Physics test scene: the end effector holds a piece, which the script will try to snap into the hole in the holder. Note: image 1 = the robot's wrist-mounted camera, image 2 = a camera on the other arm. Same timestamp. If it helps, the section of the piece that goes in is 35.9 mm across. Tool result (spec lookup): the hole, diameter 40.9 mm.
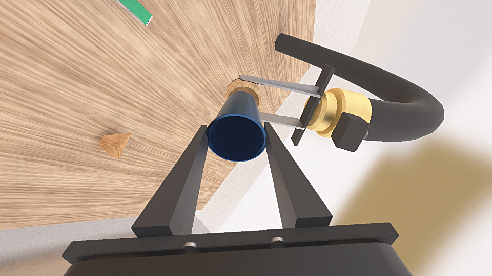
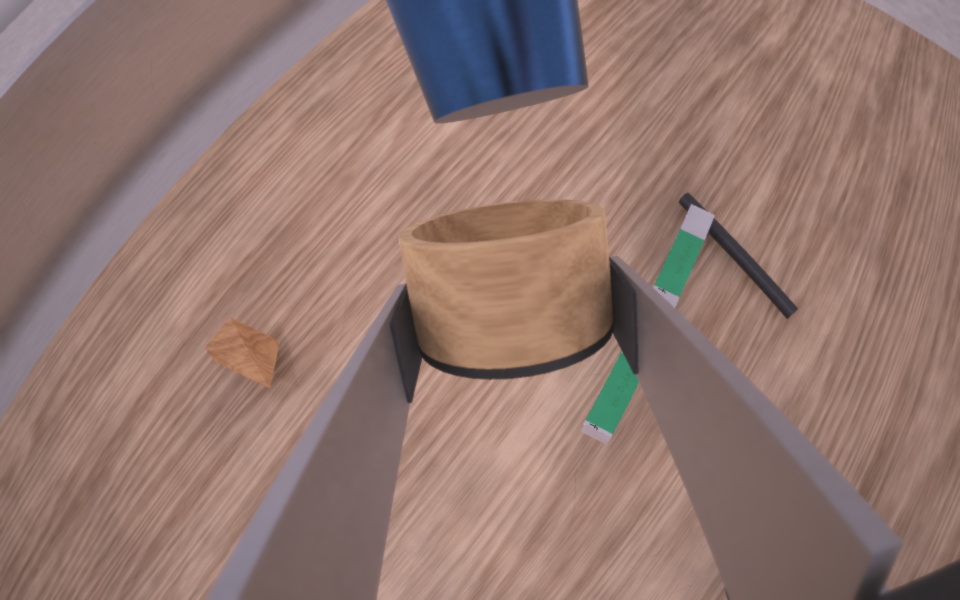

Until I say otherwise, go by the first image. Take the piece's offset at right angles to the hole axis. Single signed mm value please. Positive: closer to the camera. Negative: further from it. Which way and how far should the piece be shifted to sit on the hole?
-6.8
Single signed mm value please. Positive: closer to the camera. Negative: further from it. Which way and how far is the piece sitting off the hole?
6.8
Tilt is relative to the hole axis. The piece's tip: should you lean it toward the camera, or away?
away
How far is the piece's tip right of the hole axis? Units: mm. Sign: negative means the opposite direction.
-2.4
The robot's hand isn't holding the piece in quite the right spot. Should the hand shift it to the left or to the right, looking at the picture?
It should shift it to the right.
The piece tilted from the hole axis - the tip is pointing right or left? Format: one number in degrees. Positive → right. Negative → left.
6
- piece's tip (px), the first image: x=241, y=106
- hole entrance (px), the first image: x=243, y=102
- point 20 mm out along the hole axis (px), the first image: x=243, y=109
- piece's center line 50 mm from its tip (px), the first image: x=237, y=132
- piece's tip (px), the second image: x=511, y=104
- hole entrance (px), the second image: x=501, y=219
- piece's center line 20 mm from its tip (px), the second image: x=490, y=21
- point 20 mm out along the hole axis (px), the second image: x=489, y=131
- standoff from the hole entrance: 25.4 mm
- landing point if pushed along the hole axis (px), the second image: x=525, y=212
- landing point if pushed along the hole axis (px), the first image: x=240, y=97
